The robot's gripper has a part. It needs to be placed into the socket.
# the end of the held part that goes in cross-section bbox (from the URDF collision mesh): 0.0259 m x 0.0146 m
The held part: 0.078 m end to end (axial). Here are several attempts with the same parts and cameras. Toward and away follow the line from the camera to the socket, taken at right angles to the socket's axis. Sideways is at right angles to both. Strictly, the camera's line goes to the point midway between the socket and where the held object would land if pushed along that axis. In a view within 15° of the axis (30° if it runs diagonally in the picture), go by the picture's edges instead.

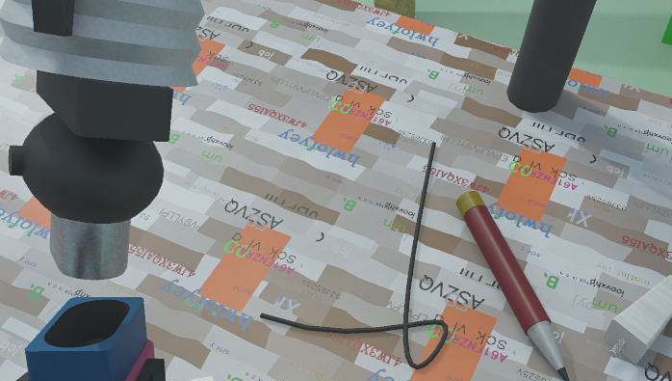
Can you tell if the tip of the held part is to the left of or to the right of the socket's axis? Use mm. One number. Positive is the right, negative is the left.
1.2
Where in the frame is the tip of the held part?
(87, 260)
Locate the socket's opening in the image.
(88, 321)

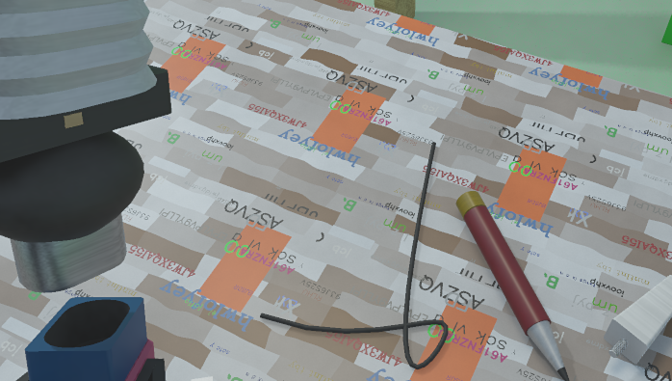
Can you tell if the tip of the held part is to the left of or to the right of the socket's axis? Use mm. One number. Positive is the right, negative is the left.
-1.6
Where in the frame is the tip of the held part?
(75, 268)
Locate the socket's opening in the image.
(88, 321)

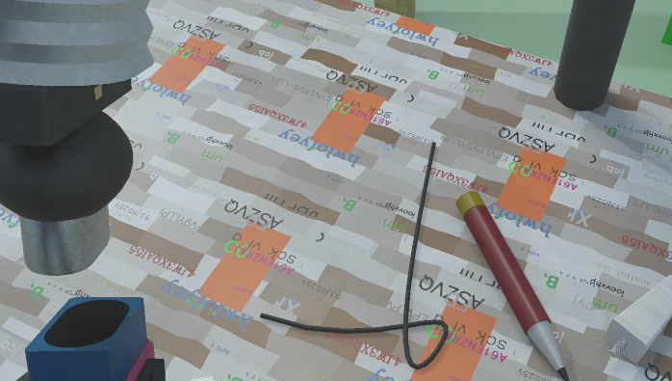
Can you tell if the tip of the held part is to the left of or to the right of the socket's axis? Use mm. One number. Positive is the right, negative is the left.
-2.5
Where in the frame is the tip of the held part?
(69, 252)
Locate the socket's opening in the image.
(88, 321)

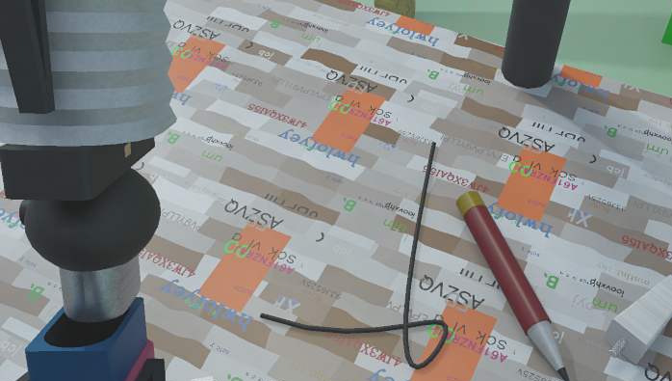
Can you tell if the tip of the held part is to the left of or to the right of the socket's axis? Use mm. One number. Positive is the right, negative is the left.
4.1
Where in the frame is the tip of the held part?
(104, 301)
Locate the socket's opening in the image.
(88, 321)
